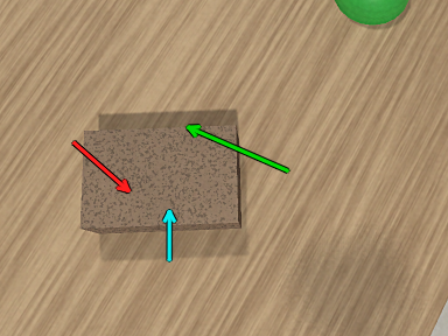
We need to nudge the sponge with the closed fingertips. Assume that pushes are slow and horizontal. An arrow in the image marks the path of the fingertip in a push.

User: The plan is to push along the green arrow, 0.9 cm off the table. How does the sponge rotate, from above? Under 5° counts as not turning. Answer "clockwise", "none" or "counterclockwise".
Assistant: counterclockwise
